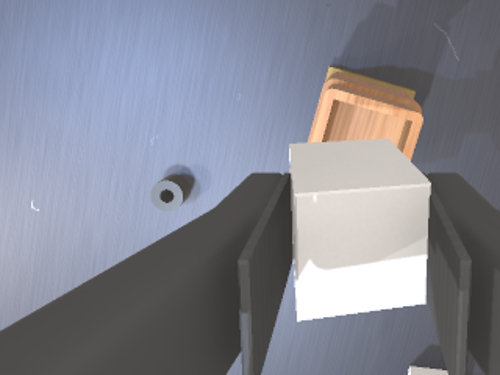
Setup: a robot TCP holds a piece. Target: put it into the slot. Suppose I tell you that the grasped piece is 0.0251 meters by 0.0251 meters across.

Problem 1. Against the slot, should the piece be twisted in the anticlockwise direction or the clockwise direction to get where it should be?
clockwise
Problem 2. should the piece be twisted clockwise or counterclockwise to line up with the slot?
clockwise
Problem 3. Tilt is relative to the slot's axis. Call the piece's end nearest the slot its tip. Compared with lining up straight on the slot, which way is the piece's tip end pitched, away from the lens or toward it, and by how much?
Toward the lens, 2°
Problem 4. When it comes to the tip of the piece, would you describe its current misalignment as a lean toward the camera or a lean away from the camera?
Toward
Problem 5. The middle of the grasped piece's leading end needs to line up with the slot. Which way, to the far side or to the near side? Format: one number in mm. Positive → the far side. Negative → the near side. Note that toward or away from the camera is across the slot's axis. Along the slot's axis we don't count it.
1.3
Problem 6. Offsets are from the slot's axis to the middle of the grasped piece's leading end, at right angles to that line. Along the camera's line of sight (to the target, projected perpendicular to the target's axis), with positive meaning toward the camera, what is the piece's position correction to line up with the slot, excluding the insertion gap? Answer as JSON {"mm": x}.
{"mm": -1.3}
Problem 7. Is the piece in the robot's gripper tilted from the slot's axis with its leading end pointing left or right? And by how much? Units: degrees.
Left, 11°
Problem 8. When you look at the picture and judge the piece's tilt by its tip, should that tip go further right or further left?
The tip should go further right.
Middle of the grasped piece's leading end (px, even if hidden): (339, 187)
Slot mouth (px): (361, 148)
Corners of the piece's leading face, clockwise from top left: (290, 144), (386, 139), (384, 226), (293, 235)
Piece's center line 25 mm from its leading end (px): (359, 239)
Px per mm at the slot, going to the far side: 2.7
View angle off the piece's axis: 25°
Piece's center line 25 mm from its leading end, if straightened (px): (335, 235)
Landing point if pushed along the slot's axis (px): (344, 144)
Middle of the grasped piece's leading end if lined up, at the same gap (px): (364, 192)
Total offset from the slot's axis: 6.6 mm
